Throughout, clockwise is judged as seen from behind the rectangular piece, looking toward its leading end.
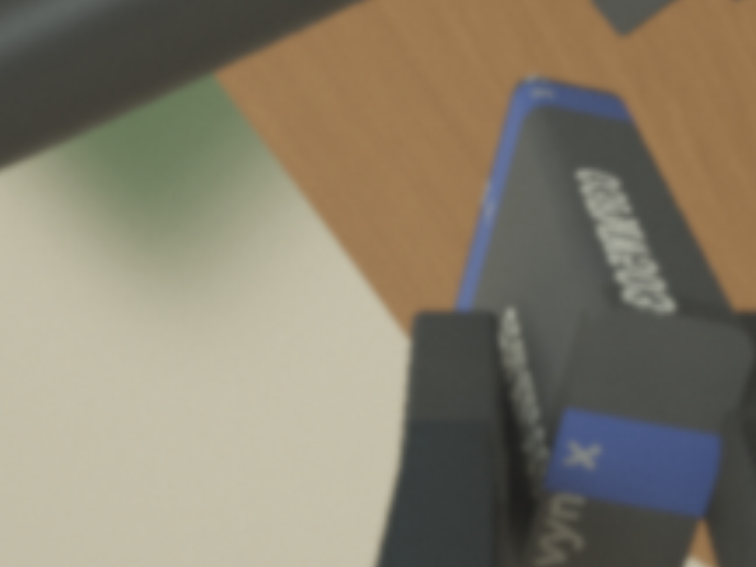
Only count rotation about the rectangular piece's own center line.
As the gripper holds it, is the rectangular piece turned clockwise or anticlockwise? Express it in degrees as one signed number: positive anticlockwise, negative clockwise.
-14
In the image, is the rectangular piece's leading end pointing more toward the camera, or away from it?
away
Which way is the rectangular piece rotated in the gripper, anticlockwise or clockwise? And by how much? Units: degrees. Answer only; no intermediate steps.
clockwise, 14°
